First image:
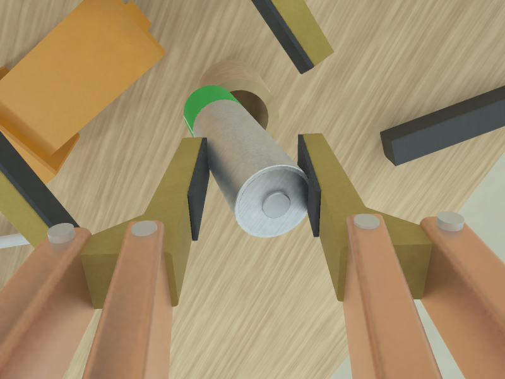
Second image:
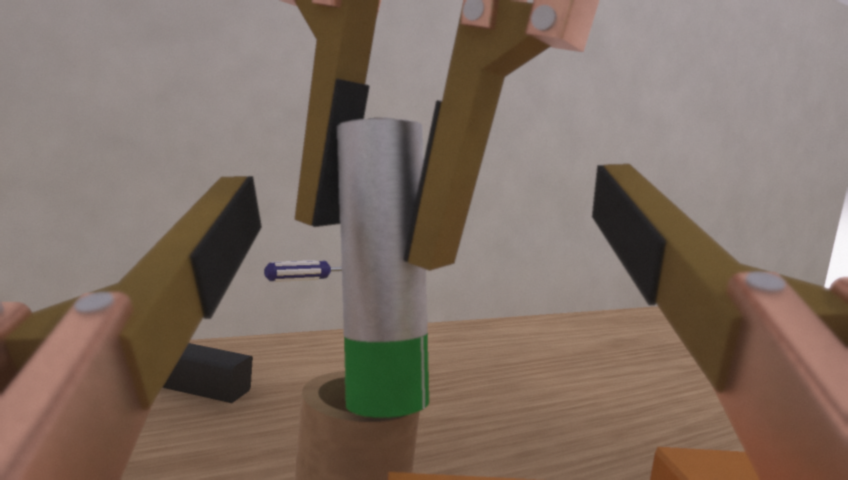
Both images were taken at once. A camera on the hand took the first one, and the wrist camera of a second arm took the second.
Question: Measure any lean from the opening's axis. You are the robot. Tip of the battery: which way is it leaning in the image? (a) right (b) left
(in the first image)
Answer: b

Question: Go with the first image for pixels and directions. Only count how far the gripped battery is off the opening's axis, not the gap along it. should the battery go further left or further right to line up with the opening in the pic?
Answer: further right

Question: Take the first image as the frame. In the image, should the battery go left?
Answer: No

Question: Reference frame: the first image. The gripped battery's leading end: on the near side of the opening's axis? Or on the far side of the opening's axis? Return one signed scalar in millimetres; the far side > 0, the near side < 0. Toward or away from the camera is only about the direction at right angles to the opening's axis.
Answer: -6.4

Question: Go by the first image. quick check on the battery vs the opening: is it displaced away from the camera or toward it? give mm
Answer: toward the camera, 6.4 mm

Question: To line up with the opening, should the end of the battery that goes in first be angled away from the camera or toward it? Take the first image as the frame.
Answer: away

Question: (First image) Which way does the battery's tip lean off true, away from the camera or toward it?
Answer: Toward

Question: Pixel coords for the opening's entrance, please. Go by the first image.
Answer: (239, 119)

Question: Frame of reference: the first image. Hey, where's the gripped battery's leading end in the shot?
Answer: (210, 111)

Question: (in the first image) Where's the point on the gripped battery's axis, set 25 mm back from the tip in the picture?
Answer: (227, 136)

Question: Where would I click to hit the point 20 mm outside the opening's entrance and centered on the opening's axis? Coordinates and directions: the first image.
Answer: (245, 137)

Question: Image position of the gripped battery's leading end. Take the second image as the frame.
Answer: (387, 404)

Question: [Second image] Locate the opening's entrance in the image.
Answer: (362, 394)

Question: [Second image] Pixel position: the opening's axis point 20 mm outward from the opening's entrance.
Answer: (369, 322)

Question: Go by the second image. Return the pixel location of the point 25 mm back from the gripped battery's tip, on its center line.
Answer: (385, 305)

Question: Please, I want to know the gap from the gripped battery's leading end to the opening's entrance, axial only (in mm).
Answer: 2.2

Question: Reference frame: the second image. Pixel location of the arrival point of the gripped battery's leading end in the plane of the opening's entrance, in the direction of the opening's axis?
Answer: (387, 412)

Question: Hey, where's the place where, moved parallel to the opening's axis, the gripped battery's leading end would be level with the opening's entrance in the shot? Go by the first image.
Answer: (210, 110)

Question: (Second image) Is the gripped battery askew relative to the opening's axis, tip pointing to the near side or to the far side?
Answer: Near side

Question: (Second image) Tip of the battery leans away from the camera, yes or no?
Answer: No

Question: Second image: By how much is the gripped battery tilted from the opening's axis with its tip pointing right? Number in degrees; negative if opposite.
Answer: 8
